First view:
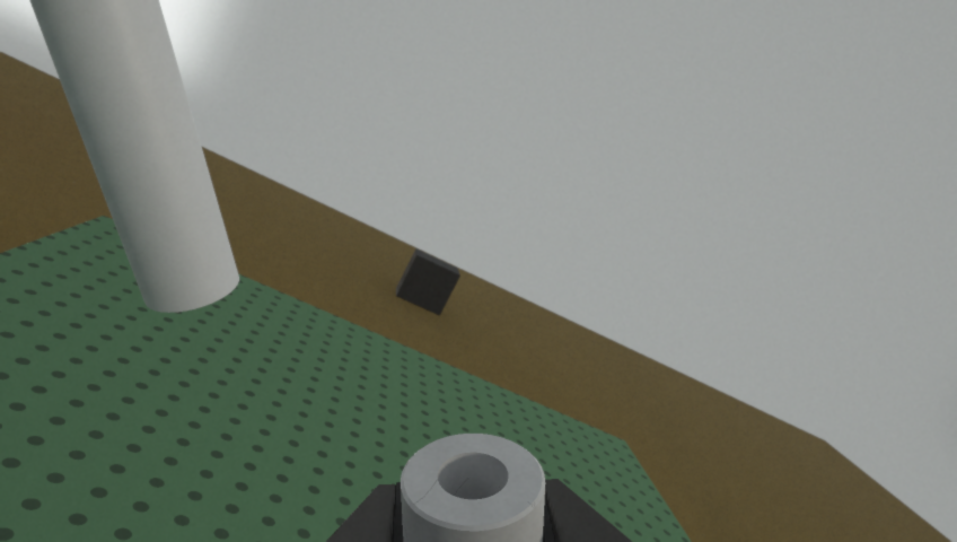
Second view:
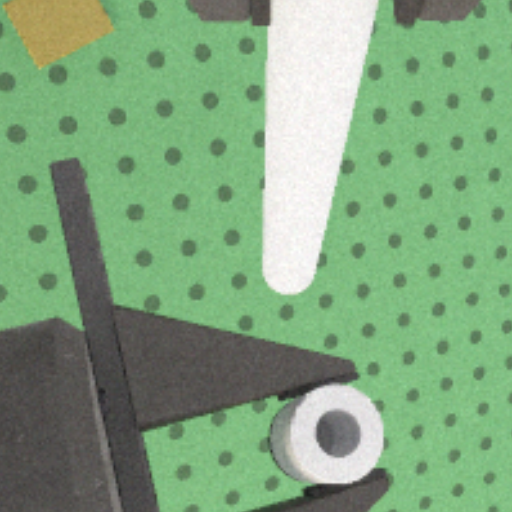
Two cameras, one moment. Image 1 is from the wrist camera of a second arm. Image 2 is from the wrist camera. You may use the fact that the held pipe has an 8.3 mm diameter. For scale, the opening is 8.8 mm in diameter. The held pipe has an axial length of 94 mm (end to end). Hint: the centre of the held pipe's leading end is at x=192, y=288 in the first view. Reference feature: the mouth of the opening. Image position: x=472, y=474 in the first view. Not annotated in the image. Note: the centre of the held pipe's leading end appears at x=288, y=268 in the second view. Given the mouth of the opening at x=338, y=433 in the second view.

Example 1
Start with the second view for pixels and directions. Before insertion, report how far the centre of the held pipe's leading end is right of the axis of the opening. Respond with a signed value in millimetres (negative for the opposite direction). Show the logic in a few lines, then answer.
Tip at x=288, y=268, opening at x=338, y=433
Gap along the axis ≈ 28.9 mm
Pushed straight in, it lands at x=261, y=305
Its miss has a component of 75.8 px left
Scale that way ≈ 5.19 px/mm
Offset = 75.8 / 5.19 = 14.6 mm
Answer: -14.6

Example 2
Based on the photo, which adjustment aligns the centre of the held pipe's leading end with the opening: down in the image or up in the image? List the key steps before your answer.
Tip at x=288, y=268, opening at x=338, y=433
Gap along the axis ≈ 28.9 mm
Pushed straight in, it lands at x=261, y=305
Its miss has a component of 126.4 px up in the image
Scale that way ≈ 5.36 px/mm
Offset = 126.4 / 5.36 = 23.6 mm
Answer: down

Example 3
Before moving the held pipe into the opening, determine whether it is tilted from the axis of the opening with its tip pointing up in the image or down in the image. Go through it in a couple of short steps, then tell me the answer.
Tip at x=288, y=268
50 mm back along its center line: x=306, y=125
If it were straight, that would be at x=380, y=147
The difference has a component of 20.4 px up in the image
At about 9.26 px/mm, that's 20.4 / 9.26 = 2.2 mm
Its back end leans asin(2.2 / 50) = 3° that way, so its tip points down in the image
Answer: down

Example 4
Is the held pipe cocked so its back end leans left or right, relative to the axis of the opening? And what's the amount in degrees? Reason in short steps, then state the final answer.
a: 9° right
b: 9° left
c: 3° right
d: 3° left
Tip at x=288, y=268
50 mm back along its center line: x=306, y=125
If it were straight, that would be at x=380, y=147
The difference has a component of 71.6 px left
At about 9.72 px/mm, that's 71.6 / 9.72 = 7.4 mm
Its back end leans asin(7.4 / 50) = 9° that way, so its tip points right
Answer: b
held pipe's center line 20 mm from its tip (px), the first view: x=118, y=66
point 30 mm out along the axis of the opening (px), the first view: x=473, y=245
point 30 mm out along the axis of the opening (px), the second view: x=385, y=423
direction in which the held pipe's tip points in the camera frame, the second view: [-0.02, 0.34, 0.94]
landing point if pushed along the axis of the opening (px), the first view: x=234, y=532

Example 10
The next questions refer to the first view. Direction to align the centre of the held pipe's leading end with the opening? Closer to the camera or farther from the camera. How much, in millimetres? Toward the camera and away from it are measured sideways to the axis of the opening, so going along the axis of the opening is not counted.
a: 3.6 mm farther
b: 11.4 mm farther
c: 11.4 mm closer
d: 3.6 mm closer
a

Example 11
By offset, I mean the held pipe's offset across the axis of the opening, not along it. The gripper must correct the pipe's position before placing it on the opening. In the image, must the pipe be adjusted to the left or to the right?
To the right

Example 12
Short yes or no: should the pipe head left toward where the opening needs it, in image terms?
No

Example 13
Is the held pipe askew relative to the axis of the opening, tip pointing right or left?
right

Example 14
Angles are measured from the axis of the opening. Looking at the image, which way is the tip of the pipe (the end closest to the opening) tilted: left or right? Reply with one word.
right
